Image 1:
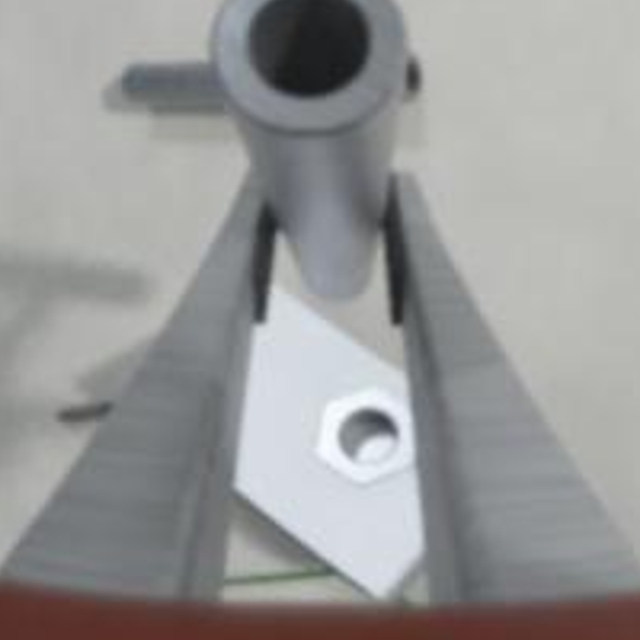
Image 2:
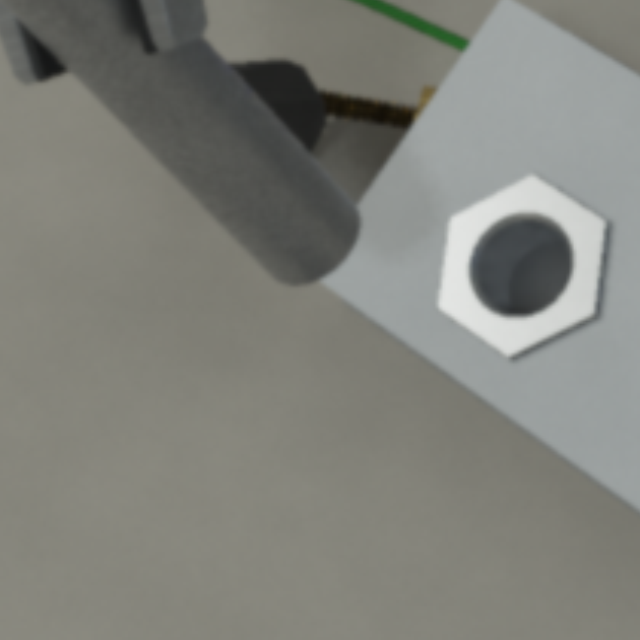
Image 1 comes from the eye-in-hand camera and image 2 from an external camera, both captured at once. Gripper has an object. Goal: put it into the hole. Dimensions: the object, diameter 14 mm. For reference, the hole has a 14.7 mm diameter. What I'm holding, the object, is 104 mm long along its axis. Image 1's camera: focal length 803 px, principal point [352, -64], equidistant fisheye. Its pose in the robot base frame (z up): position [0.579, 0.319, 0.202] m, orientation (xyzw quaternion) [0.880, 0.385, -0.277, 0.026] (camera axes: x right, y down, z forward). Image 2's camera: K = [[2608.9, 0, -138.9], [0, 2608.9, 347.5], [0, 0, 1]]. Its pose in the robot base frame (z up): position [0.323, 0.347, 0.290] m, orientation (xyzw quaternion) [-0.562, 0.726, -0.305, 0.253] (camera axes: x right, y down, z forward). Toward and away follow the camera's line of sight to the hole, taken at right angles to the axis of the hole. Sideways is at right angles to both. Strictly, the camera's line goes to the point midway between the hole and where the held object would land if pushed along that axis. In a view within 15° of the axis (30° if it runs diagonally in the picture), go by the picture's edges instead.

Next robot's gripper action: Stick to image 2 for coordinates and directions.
Tilt the object's tail end 11° down in the image and 15° toward the camera, pivoting on its tip. Move the object 11.8 mm up in the image and 8.6 mm away from the camera. Then slide it straight in.
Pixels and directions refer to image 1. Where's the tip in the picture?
[337, 267]
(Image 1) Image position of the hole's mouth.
[367, 435]
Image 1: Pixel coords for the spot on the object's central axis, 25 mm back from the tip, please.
[334, 244]
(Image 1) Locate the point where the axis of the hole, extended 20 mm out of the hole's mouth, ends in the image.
[361, 414]
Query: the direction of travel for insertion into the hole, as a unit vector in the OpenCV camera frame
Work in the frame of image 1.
[0.10, 0.77, 0.64]
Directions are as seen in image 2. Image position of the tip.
[311, 238]
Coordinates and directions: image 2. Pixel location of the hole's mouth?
[520, 265]
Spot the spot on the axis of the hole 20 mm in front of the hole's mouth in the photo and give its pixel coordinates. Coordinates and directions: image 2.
[469, 231]
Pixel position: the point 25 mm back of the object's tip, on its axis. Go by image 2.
[209, 130]
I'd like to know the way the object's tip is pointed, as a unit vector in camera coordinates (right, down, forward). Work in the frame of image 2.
[0.60, 0.49, 0.63]
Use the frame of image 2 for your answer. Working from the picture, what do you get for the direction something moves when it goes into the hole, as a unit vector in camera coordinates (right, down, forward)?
[0.57, 0.21, 0.79]
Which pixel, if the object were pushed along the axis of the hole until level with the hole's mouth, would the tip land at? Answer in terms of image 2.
[522, 359]
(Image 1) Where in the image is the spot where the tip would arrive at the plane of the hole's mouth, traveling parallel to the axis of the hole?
[367, 384]
